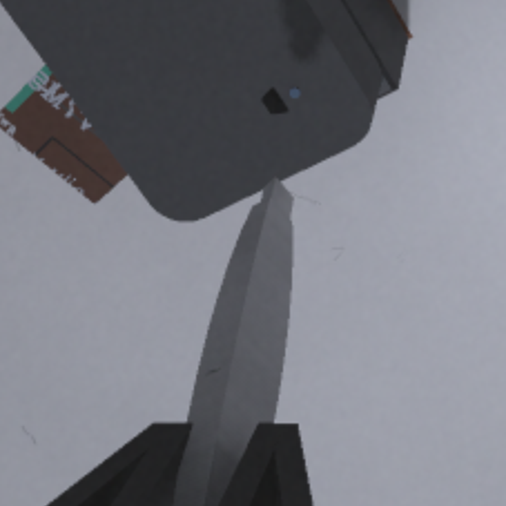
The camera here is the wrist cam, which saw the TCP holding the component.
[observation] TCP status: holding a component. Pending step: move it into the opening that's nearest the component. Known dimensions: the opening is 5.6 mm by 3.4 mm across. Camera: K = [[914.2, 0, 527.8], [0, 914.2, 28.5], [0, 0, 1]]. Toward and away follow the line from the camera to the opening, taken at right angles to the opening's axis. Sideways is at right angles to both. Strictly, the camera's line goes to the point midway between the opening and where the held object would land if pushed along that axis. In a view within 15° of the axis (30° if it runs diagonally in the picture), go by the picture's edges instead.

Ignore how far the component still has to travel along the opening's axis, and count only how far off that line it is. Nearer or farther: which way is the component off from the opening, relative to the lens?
Farther
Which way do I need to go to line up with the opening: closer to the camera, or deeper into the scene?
Closer to the camera.
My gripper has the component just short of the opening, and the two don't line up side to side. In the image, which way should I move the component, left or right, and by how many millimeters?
Left, 6.7 mm
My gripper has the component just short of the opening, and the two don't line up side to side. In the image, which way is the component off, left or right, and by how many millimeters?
Right, 6.7 mm
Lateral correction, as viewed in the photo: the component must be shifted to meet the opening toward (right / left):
Left
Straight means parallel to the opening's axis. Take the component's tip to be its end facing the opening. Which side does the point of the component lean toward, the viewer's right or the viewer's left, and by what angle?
The viewer's left, 7°
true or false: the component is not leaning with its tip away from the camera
true
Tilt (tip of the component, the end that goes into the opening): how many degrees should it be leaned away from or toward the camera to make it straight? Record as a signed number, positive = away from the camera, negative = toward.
8°
